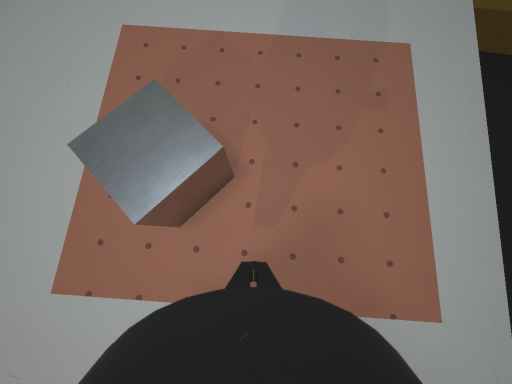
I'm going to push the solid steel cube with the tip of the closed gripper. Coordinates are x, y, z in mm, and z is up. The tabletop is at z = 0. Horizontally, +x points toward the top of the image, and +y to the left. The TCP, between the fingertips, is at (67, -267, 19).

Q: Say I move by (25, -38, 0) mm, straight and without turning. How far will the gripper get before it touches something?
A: All the way

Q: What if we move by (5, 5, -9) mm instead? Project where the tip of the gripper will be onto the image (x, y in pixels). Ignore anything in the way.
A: (247, 255)

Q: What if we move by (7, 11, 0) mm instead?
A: (239, 254)
